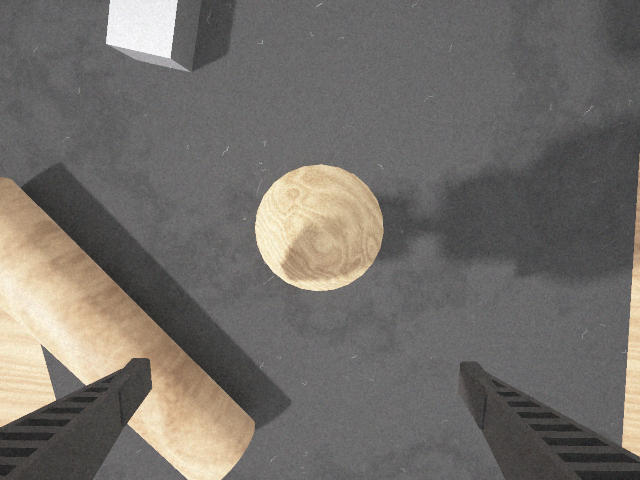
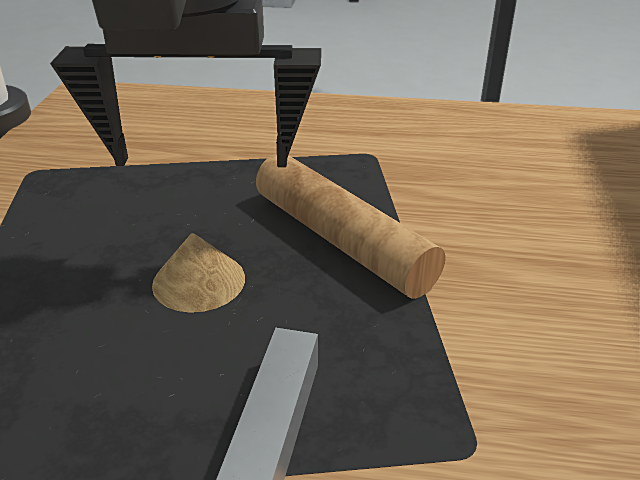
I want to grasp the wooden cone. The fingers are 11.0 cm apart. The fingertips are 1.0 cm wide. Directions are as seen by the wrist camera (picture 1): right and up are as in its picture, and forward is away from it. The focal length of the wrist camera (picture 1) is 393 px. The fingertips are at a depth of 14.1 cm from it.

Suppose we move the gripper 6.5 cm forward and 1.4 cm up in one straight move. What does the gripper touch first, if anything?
Nothing

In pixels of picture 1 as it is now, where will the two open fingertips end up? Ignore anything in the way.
(204, 304) and (414, 307)

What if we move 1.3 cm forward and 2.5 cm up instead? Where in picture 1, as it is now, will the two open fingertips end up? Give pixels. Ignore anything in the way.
(165, 297) and (447, 301)

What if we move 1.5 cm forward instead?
(167, 361) and (445, 364)
